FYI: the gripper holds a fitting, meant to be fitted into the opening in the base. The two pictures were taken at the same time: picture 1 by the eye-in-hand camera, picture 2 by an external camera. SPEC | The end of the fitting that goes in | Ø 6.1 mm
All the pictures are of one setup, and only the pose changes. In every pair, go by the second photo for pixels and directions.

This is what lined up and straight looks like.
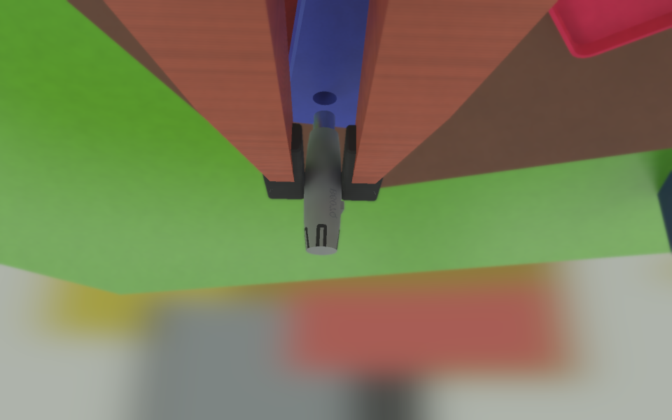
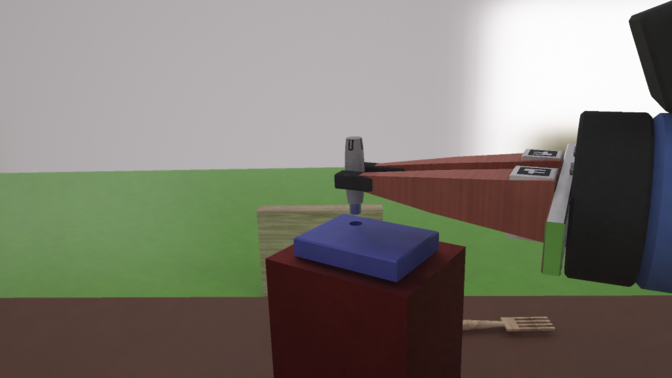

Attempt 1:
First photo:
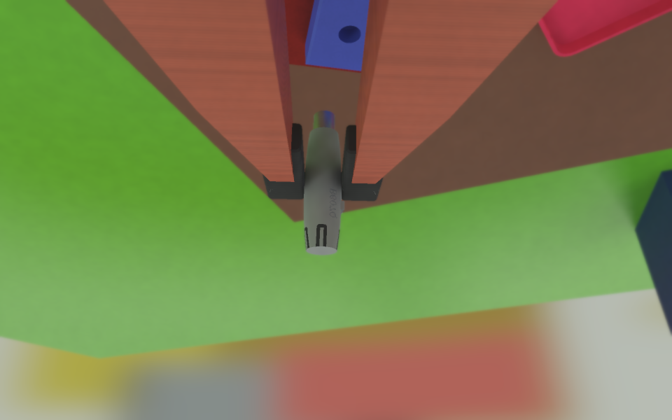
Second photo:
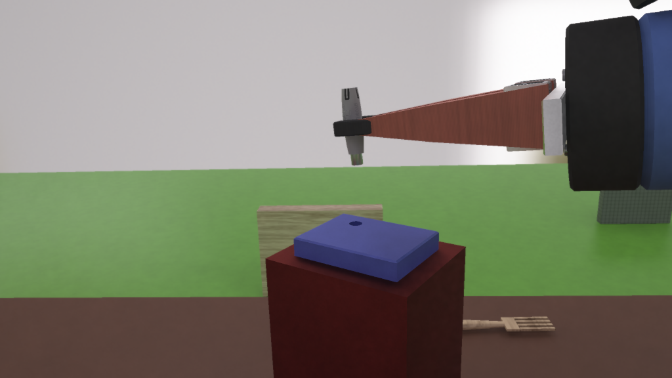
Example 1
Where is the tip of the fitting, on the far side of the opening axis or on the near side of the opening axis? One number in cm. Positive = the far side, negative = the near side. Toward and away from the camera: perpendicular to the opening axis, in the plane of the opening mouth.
0.9
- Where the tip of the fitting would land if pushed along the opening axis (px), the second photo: (358, 218)
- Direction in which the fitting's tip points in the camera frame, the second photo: [0.11, 0.98, 0.19]
